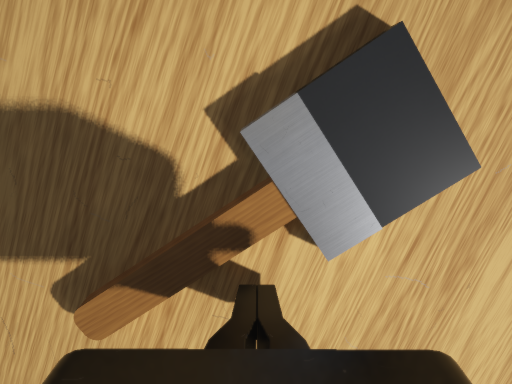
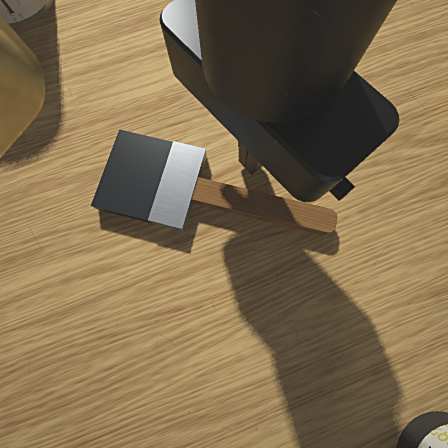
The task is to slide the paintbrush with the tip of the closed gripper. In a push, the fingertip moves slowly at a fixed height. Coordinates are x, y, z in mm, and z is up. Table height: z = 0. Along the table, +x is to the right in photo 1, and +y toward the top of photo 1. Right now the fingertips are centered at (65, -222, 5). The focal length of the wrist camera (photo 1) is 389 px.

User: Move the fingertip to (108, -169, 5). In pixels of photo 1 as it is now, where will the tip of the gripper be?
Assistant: (359, 185)

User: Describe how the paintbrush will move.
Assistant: It slides, and turns counterclockwise by about 20° (seen from above).
